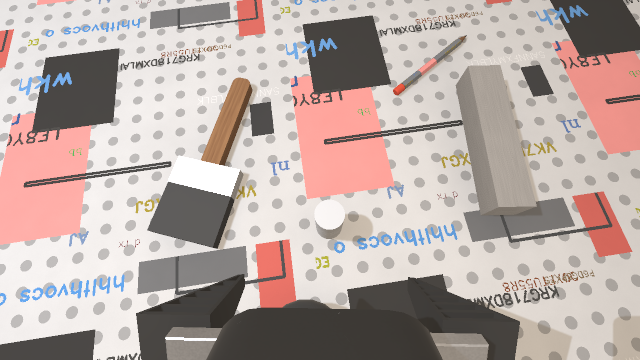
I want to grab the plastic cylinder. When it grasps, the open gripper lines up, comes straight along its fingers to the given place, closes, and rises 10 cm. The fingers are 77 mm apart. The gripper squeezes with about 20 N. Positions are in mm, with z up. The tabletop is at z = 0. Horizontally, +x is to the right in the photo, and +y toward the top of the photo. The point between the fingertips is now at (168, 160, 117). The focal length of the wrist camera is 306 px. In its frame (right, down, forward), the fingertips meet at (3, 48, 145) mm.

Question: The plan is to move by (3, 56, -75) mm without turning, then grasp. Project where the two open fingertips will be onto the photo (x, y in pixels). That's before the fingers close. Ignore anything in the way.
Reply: (278, 206) and (379, 207)

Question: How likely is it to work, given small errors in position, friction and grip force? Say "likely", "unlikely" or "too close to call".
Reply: likely

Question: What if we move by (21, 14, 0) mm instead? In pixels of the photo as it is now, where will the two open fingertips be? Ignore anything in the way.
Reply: (290, 249) and (449, 251)

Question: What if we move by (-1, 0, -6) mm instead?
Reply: (245, 280) and (402, 283)

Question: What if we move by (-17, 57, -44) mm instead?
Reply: (243, 192) and (357, 194)

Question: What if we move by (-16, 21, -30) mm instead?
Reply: (233, 244) and (364, 246)
